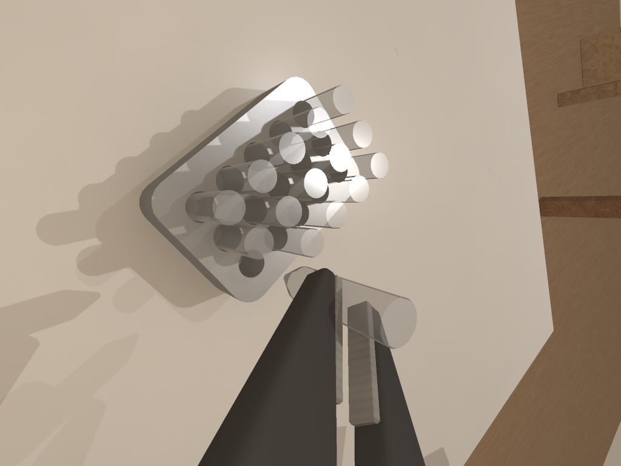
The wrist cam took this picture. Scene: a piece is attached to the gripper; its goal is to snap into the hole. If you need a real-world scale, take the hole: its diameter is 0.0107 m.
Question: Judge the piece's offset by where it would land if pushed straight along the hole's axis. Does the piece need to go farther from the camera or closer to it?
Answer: Farther from the camera, by 3.5 mm.
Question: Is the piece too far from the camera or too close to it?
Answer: Too close to the camera, by 3.5 mm.
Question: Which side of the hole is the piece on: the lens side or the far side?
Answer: the lens side
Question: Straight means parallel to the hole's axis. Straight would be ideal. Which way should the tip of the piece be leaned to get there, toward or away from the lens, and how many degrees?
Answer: Toward the lens, 3°
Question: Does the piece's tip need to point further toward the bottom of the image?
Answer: Yes
